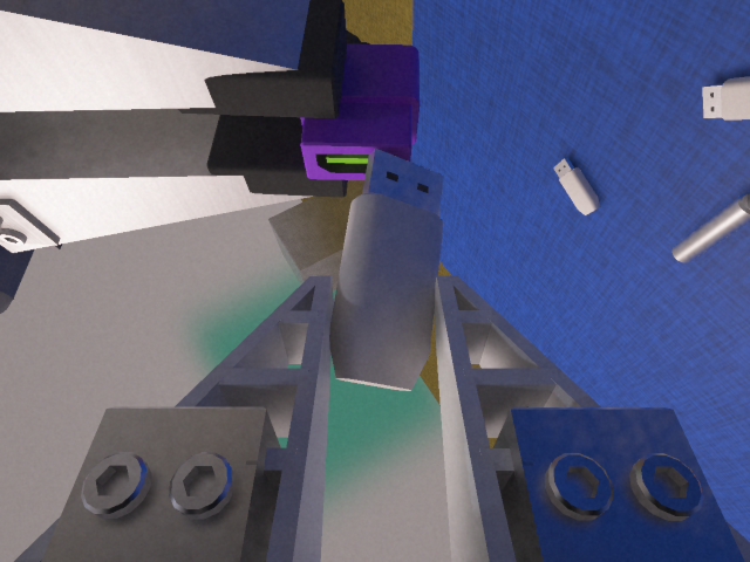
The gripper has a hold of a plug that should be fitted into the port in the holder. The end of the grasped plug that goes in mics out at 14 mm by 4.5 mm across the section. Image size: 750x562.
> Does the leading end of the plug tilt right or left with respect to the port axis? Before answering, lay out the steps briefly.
Leading end at [404, 166]
30 mm back along its center line: [382, 327]
If it were straight, that would be at [403, 320]
The difference has a component of 20.3 px left
At about 6.31 px/mm, that's 20.3 / 6.31 = 3.2 mm
Its tail end leans asin(3.2 / 30) = 6° that way, so its leading end points right
So: right
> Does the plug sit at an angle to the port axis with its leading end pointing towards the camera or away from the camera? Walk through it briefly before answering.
If it were straight, the plug would be seen about 50° from end-on
It's seen about 59° from end-on
Its tail end leans 59 - 50 = 9° away from the camera, so its leading end points towards the camera
So: towards
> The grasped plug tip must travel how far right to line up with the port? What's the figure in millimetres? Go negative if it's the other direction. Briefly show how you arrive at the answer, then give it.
Leading end at [404, 166], port at [356, 164]
Gap along the axis ≈ 0.7 mm
Pushed straight in, it lands at [404, 163]
Its miss has a component of 47.6 px right
Scale that way ≈ 5.47 px/mm
Offset = 47.6 / 5.47 = 8.7 mm
So: -8.7
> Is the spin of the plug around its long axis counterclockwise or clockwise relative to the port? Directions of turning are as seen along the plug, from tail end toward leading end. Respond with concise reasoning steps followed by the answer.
Across its leading end, its midline runs from [370, 152] to [437, 179]
Matched to the port, that would run from [366, 162] to [443, 170]
So it's rolled about 27° clockwise
So: clockwise
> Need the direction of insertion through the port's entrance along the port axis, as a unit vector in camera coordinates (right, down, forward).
[0.03, -0.90, 0.43]
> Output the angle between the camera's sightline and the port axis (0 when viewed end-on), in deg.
50°
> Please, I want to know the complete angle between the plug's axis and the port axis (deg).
11°
